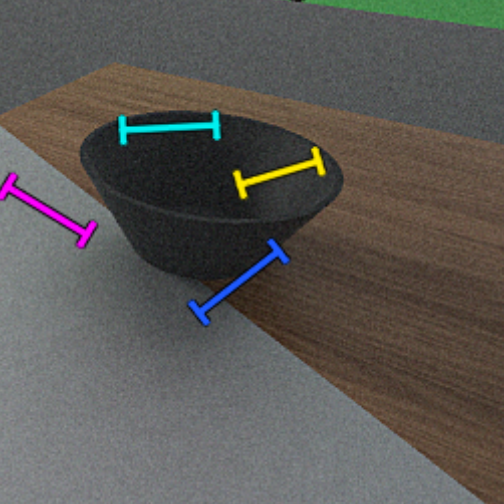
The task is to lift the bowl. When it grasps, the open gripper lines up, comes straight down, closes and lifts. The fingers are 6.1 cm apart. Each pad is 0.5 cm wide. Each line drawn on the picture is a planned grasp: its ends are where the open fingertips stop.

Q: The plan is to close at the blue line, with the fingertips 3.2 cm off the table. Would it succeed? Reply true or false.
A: false
